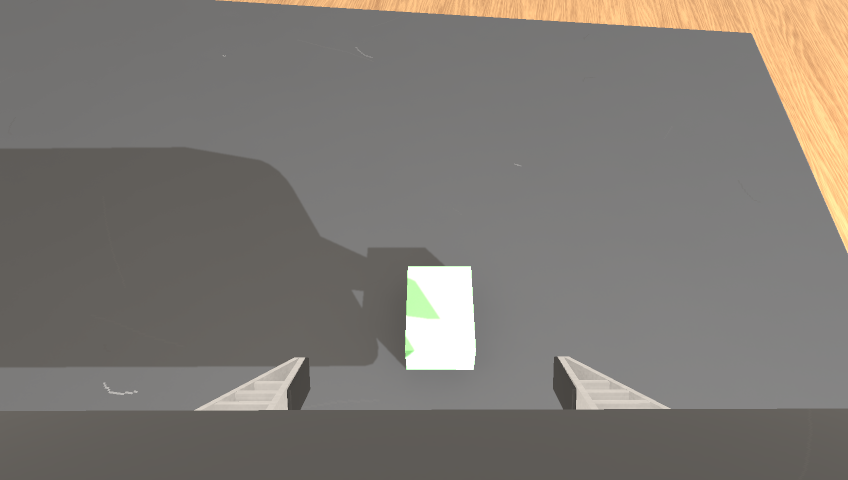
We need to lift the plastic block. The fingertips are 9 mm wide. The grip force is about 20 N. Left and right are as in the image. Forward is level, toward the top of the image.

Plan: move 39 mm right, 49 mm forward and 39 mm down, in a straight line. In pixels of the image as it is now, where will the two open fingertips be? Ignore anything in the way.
(446, 302) and (620, 301)

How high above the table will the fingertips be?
5 mm

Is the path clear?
No
